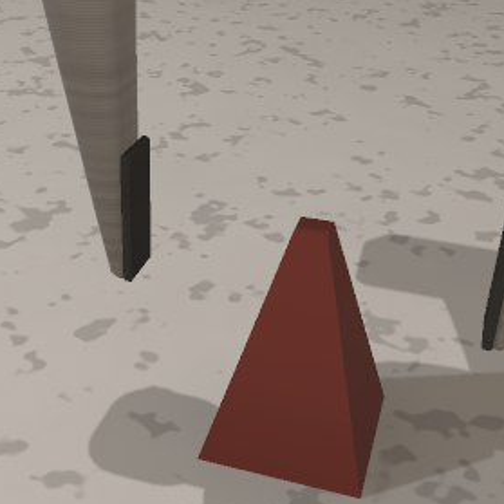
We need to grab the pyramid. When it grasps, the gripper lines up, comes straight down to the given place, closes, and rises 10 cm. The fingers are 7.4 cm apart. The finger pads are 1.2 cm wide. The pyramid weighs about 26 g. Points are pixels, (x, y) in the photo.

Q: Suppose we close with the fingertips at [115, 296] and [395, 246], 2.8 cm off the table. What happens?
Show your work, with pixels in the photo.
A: Way in: clear.
Between the pads: nothing. They close 0.5 cm to the side of it.
Answer: The fingers miss it, and close on air.
